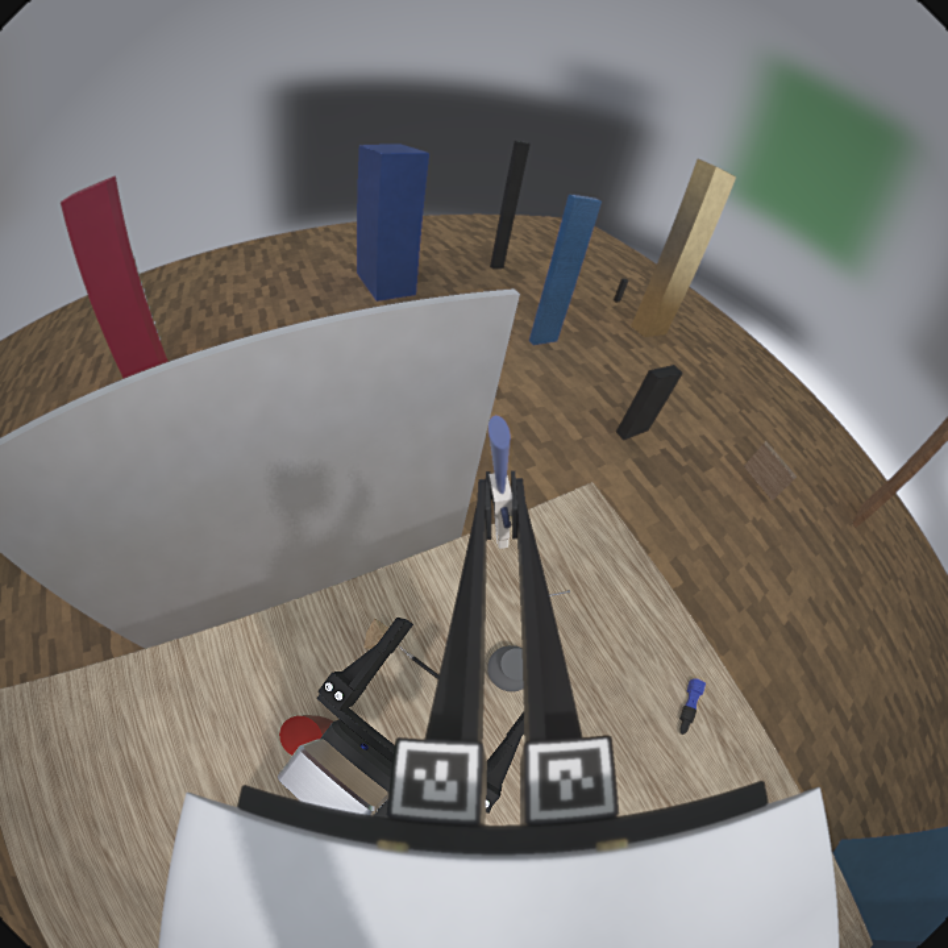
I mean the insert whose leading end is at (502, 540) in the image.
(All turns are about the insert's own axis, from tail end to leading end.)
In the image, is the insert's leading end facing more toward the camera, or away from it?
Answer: Away
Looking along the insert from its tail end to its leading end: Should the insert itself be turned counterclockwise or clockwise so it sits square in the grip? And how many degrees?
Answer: Clockwise, 9°
